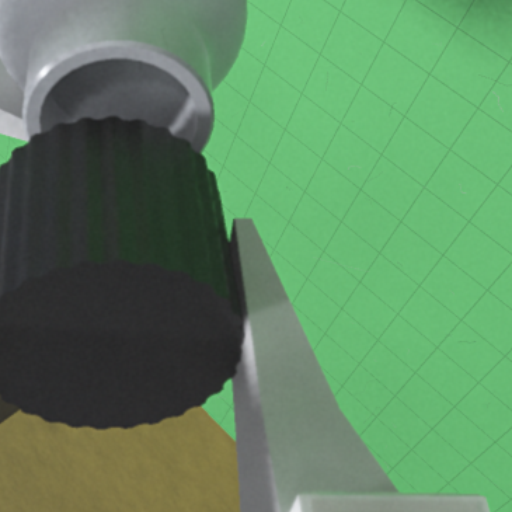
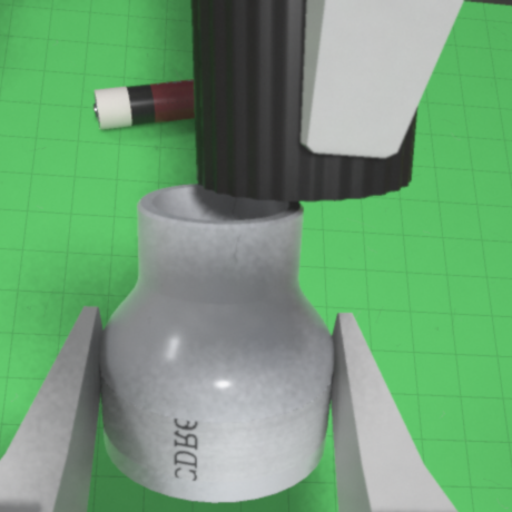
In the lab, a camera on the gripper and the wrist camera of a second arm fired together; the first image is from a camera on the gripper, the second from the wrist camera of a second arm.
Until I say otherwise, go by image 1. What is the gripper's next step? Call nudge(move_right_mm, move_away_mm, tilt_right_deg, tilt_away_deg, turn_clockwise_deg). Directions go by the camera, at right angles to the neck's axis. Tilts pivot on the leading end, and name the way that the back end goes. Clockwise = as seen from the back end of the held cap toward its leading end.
nudge(1.8, -12.9, -2, 2, 0)
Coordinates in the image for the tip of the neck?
(118, 123)
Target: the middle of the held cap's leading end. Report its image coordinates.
(104, 208)
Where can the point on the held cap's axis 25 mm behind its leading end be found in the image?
(109, 344)
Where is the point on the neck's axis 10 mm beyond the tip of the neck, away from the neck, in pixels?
(118, 172)
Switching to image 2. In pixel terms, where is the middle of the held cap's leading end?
(302, 178)
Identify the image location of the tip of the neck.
(220, 201)
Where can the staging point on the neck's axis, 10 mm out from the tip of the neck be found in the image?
(222, 137)
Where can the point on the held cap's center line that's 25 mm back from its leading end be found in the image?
(306, 6)
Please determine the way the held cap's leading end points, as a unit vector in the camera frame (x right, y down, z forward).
[0.02, 0.92, 0.38]
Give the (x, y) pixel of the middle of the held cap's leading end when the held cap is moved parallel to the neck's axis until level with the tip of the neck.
(300, 201)
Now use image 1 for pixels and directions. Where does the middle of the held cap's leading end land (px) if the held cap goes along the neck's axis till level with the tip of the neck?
(104, 191)
